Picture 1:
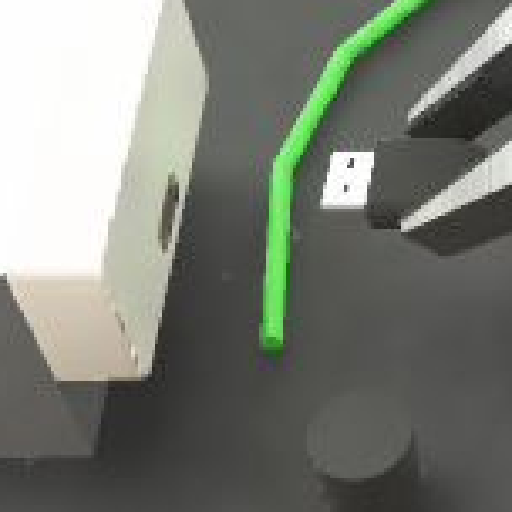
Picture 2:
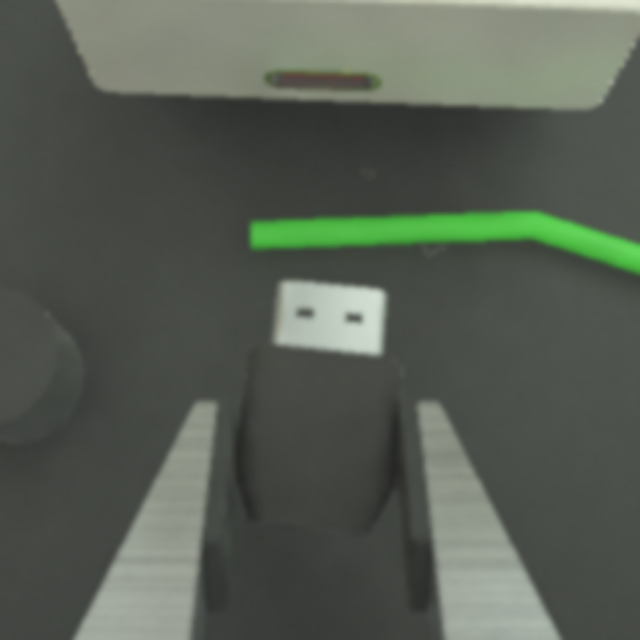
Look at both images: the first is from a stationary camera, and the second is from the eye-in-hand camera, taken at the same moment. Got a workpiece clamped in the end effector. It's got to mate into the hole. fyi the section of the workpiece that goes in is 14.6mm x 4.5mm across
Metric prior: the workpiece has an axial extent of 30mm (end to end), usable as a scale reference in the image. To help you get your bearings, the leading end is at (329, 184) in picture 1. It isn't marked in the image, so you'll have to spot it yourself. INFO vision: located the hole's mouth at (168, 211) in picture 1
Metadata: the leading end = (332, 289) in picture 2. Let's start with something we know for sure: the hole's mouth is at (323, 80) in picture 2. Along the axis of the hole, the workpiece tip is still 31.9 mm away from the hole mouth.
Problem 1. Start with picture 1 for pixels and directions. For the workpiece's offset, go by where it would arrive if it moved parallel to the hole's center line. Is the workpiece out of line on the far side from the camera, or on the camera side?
On the camera side, 1.4 mm.

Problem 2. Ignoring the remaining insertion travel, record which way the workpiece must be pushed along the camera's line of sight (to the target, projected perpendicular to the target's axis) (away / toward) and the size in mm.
Away, 1.4 mm

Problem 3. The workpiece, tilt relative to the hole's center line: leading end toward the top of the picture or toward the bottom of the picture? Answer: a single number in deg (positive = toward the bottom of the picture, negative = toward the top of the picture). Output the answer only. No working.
-1

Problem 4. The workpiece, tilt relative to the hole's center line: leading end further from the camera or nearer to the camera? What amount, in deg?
Further, 4°

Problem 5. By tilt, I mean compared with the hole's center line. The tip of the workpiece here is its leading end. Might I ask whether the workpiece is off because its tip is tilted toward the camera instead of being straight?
No
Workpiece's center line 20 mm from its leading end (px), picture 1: (430, 182)
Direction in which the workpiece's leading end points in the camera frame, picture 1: [-1.00, 0.02, 0.07]
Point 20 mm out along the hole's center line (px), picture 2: (317, 211)
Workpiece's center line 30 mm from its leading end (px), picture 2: (309, 526)
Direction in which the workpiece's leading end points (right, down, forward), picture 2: [0.10, -0.89, 0.45]
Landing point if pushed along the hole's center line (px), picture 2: (340, 70)
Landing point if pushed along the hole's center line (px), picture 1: (165, 188)

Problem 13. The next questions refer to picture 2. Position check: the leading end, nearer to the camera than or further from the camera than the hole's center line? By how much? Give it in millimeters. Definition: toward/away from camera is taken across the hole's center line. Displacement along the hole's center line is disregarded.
Nearer, 4.0 mm

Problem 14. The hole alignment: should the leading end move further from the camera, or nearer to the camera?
Further
